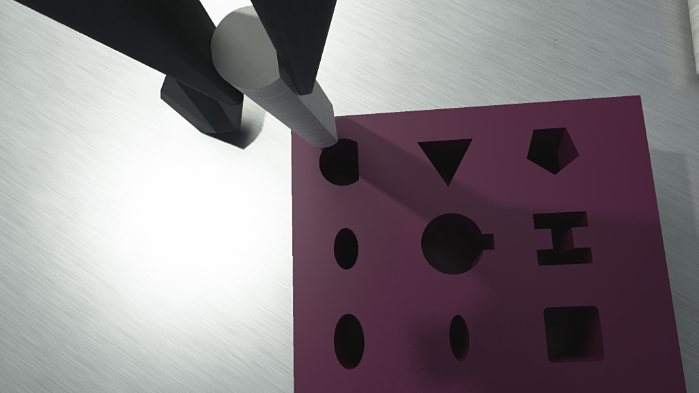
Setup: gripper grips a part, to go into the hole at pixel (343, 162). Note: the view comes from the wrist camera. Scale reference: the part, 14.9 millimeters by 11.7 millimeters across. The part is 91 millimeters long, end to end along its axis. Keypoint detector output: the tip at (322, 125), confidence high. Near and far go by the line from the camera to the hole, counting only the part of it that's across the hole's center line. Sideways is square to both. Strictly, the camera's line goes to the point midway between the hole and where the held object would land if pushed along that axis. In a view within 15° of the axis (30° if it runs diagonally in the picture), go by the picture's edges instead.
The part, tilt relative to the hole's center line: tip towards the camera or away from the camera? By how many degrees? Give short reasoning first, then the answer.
If it were straight, the part would be seen about 22° from end-on
It's seen about 12° from end-on
Its top leans 22 - 12 = 10° towards the camera, so its tip points away from the camera
So: Away, 10°
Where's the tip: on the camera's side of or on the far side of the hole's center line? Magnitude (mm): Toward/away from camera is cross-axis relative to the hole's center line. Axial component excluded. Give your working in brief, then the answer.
Tip at (322, 125), hole at (343, 162)
Gap along the axis ≈ 8.9 mm
Pushed straight in, it lands at (326, 134)
Its miss has a component of 32.3 px away from the camera
Scale that way ≈ 2.77 px/mm
Offset = 32.3 / 2.77 = 11.7 mm
So: Far side, 11.7 mm
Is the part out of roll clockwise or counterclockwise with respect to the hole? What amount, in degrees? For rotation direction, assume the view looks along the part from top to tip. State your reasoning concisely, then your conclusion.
Across its tip, its midline runs from (305, 127) to (340, 122)
Matched to the hole, that would run from (305, 126) to (340, 124)
So it's rolled about 5° counterclockwise
So: Counterclockwise, 5°
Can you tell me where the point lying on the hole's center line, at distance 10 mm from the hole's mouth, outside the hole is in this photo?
(339, 153)
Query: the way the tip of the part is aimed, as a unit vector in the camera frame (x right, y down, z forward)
[0.09, 0.03, 1.00]
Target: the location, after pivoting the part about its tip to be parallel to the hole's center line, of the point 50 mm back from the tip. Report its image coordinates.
(292, 56)
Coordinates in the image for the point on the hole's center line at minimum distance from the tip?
(340, 154)
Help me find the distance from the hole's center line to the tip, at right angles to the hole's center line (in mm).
11.8 mm
